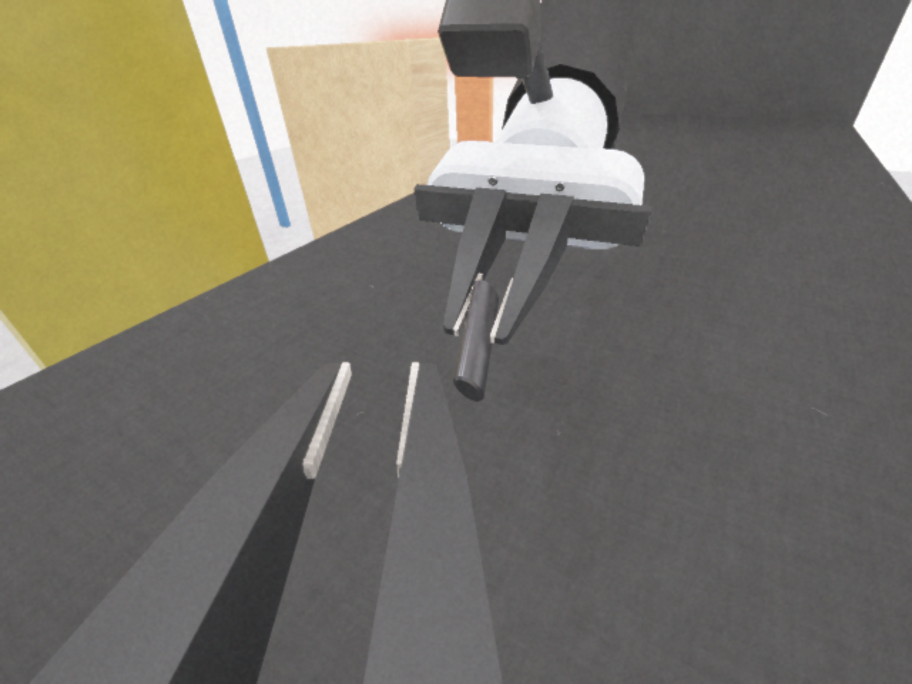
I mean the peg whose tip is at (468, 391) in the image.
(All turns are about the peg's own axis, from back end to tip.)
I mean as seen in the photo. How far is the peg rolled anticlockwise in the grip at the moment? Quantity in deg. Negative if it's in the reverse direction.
29
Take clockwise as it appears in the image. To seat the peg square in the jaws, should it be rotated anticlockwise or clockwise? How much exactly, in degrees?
29 degrees clockwise
